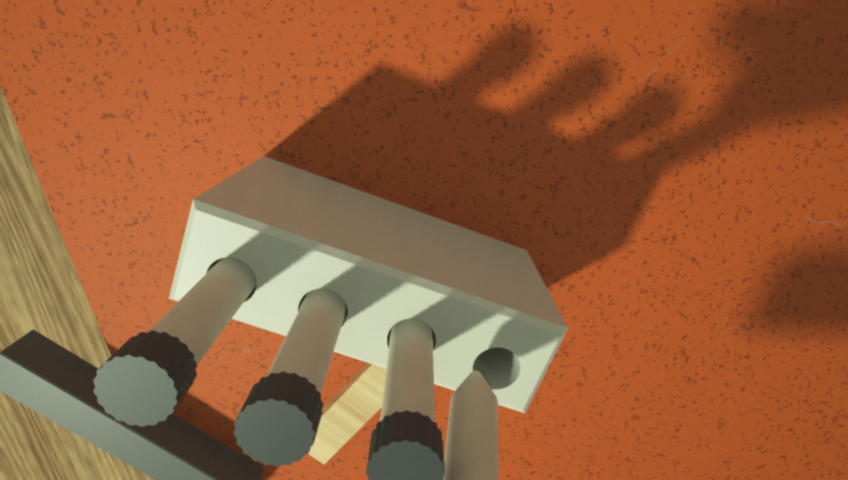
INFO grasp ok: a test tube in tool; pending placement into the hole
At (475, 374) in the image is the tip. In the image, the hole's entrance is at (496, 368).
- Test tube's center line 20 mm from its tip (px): (472, 428)
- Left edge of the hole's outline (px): (472, 373)
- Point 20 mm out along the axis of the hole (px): (506, 411)
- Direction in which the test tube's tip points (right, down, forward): [0.12, -0.43, 0.89]
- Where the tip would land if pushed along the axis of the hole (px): (473, 359)

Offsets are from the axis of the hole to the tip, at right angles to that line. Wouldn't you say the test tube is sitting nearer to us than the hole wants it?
Yes

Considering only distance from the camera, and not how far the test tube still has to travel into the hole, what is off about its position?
It is too close to the camera

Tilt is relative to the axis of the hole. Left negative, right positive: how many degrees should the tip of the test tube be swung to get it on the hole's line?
-8°

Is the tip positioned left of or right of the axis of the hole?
Left

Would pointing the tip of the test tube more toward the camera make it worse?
Yes

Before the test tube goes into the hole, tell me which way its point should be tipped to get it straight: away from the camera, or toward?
Away
